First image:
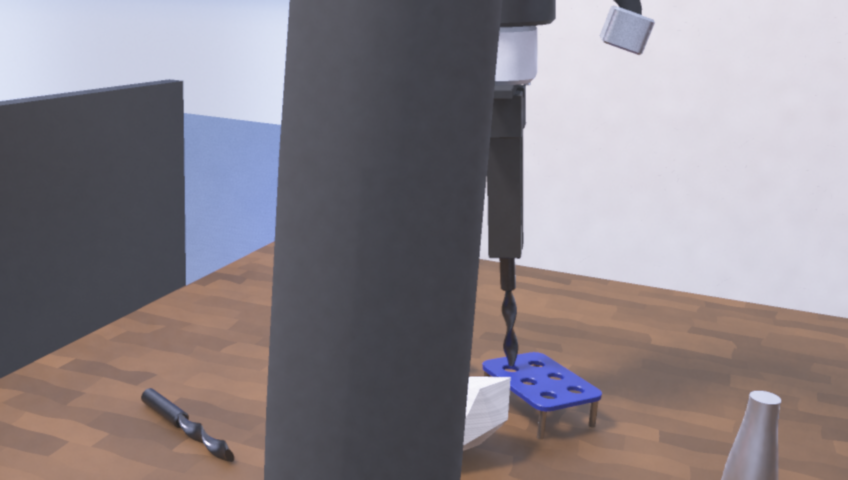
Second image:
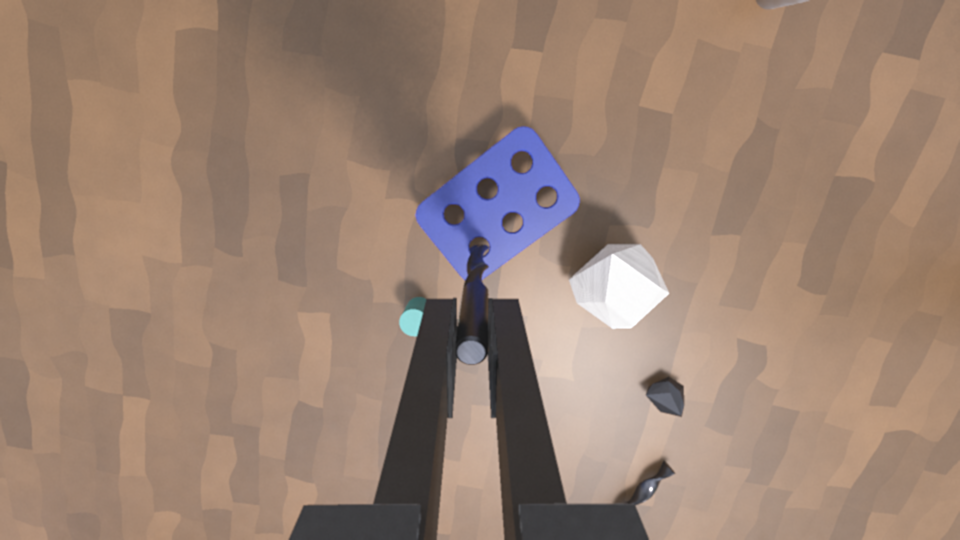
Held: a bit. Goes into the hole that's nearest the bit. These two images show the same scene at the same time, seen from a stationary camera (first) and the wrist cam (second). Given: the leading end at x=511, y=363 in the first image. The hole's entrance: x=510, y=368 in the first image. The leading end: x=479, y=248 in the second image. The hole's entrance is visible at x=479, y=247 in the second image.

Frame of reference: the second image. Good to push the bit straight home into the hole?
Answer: Not yet. Tilt the bit's rear end 7.3° up in the image, pivoting on its leading end. Then push it straight in.
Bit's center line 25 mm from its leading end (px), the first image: x=510, y=331
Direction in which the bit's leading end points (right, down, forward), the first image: [0.06, 0.97, 0.24]
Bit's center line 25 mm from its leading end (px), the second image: x=477, y=265
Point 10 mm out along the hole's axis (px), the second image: x=479, y=251
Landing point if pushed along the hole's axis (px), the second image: x=479, y=247
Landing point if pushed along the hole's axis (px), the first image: x=510, y=368
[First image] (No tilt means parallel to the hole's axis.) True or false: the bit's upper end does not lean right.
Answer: true
